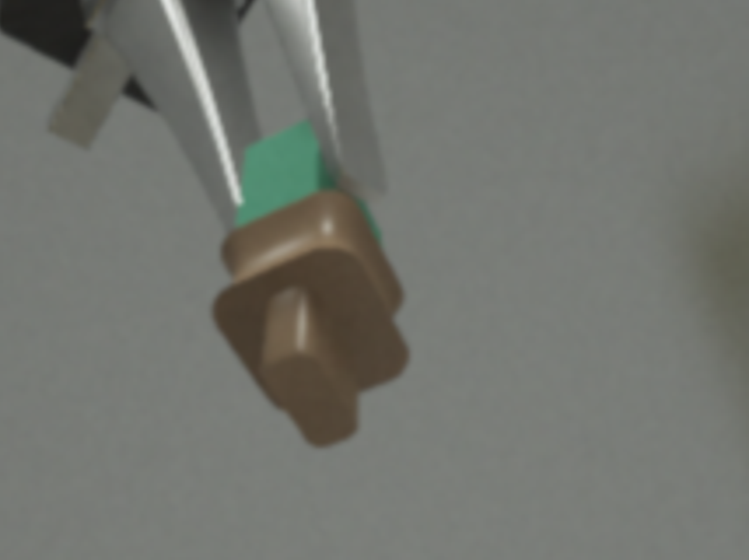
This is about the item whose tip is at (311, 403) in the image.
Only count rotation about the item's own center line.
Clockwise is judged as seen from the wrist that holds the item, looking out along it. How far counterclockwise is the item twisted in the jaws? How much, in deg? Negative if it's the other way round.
+28
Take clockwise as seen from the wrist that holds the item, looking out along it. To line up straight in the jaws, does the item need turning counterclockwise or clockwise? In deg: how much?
Clockwise, 28°
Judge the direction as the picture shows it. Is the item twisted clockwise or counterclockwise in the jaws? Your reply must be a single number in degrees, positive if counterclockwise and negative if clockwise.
-28
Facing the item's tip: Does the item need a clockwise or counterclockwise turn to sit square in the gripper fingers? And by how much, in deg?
Counterclockwise, 28°
